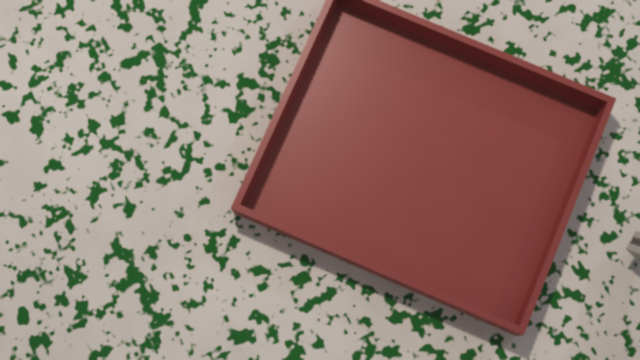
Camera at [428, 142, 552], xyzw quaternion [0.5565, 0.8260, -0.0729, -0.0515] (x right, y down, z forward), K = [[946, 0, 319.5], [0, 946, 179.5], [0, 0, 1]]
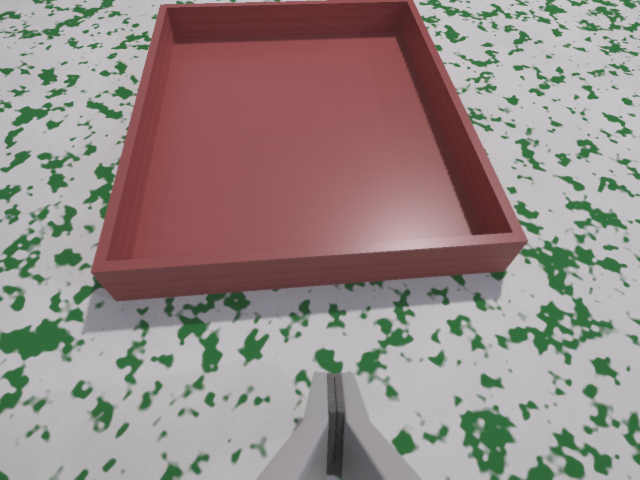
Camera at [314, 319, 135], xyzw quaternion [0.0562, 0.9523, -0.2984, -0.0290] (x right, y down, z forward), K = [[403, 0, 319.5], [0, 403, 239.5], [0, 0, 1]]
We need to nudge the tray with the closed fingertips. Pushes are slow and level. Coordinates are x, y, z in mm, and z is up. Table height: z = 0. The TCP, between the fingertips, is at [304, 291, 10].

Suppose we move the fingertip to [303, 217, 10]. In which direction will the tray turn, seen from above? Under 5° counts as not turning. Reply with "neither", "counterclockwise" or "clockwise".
neither
